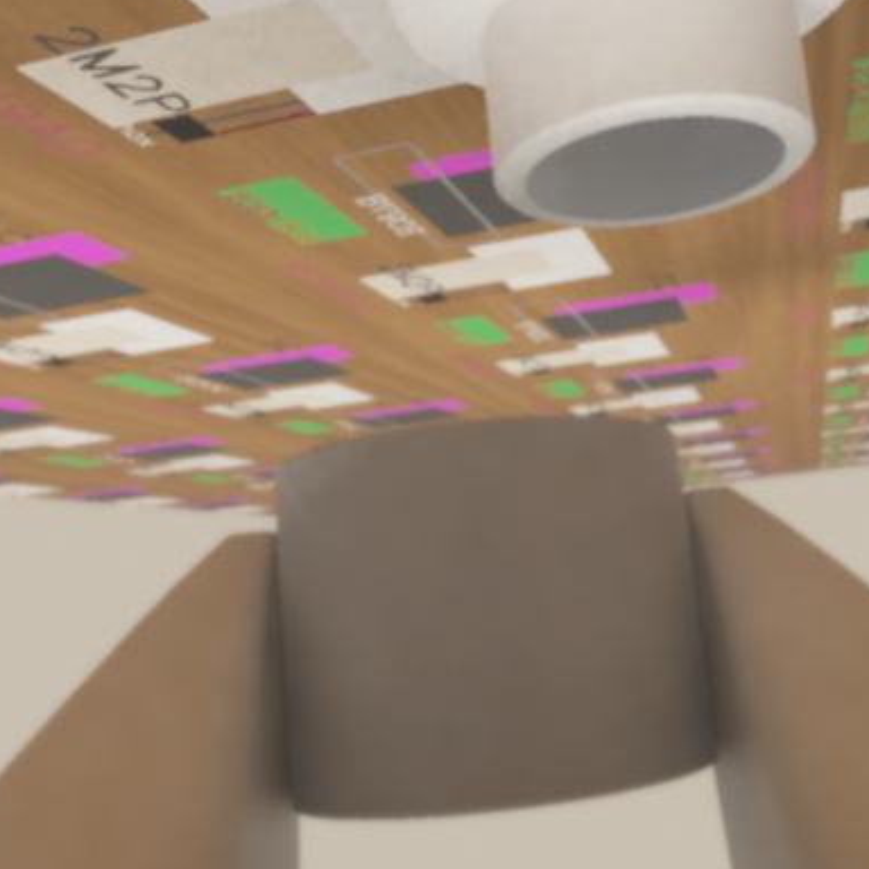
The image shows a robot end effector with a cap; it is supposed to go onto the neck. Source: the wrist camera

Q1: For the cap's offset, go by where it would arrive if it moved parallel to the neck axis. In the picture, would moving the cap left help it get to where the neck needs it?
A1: No

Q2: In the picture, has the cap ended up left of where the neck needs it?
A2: Yes

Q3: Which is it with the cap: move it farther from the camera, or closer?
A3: Move it farther from the camera, 3.1 mm.

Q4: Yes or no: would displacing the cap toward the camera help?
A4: No

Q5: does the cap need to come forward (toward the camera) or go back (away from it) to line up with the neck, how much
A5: back, 3.1 mm

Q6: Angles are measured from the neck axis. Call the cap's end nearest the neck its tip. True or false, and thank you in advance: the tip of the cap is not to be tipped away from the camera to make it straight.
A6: True

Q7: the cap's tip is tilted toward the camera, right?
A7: no
